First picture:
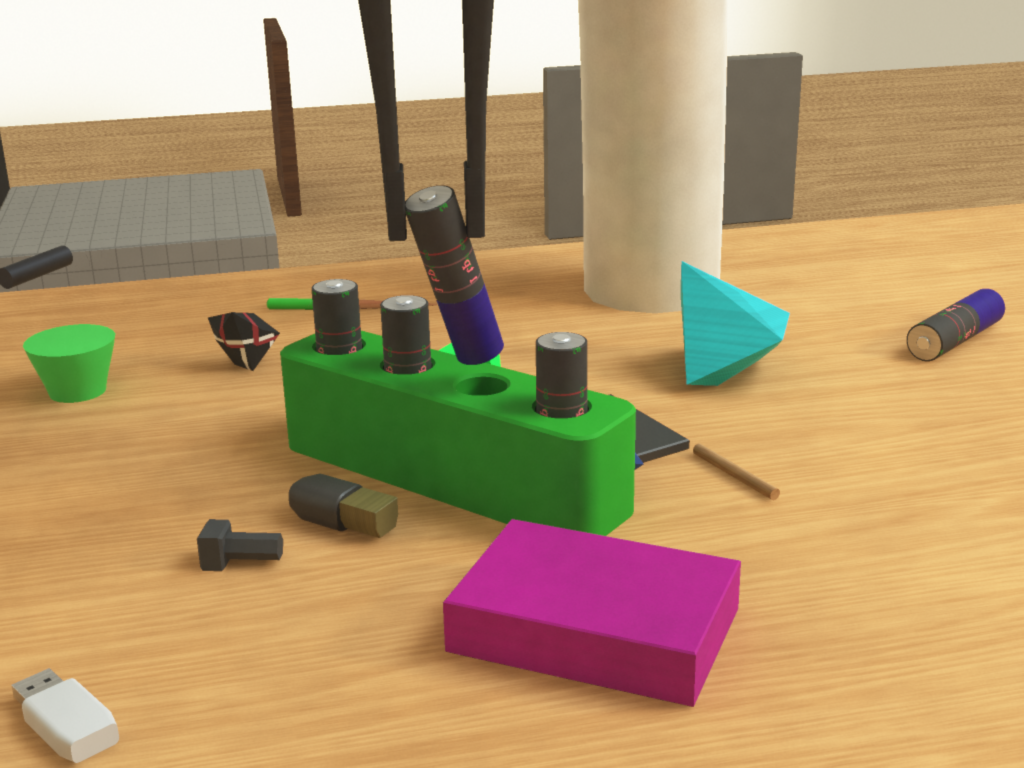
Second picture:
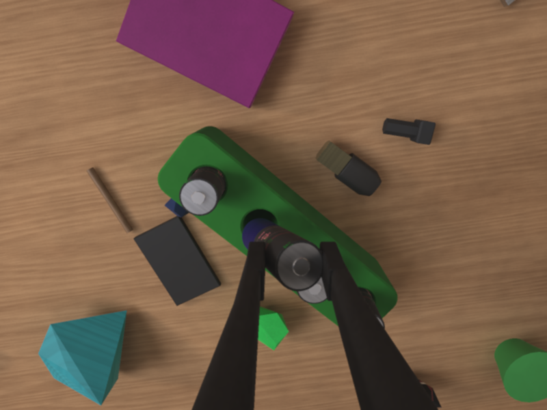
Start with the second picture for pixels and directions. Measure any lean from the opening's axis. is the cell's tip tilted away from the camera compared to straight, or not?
yes

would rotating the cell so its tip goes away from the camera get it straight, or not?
no

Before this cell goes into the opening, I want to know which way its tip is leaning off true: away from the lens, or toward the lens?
Away from the lens

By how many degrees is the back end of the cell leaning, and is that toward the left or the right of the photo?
14°, toward the right.

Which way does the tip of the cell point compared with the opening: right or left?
Left

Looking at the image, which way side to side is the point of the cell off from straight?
Left
